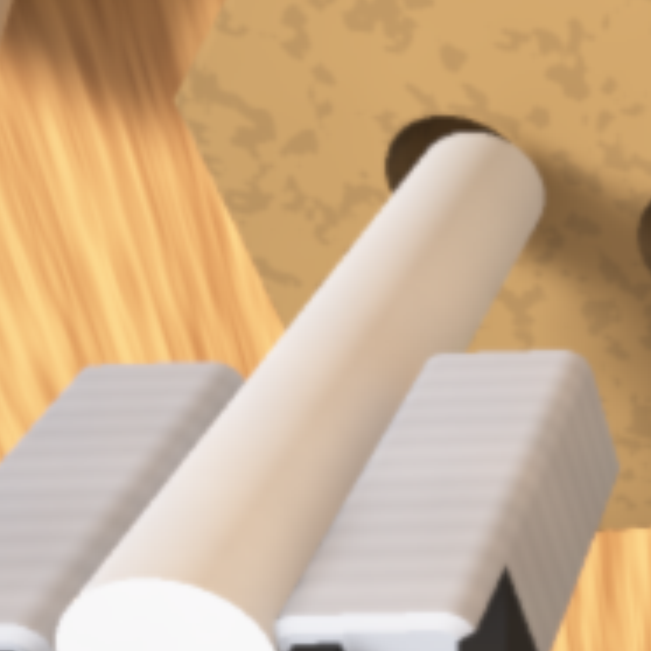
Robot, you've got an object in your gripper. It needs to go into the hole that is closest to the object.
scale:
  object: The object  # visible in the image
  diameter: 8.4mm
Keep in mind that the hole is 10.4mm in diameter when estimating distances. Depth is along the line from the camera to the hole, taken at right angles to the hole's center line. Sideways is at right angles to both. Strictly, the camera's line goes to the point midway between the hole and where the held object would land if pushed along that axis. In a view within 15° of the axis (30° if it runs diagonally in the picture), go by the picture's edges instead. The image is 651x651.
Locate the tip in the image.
(481, 189)
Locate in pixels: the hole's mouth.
(461, 183)
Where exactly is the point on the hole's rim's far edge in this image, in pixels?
(427, 232)
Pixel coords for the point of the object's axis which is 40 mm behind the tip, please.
(257, 527)
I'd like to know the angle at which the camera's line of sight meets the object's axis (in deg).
28°
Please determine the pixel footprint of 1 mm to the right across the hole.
15.4
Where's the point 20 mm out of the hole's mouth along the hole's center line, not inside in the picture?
(347, 343)
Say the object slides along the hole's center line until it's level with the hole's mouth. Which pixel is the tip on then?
(487, 181)
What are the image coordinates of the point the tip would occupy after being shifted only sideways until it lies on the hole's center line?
(455, 191)
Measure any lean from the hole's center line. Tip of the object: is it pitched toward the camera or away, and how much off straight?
Away, 7°
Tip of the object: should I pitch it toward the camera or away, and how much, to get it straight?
Toward, 7°
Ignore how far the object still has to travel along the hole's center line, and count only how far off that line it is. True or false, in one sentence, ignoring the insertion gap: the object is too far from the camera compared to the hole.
False, it is not too far from the camera.
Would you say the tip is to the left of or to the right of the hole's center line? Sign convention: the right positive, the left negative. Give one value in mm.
1.3
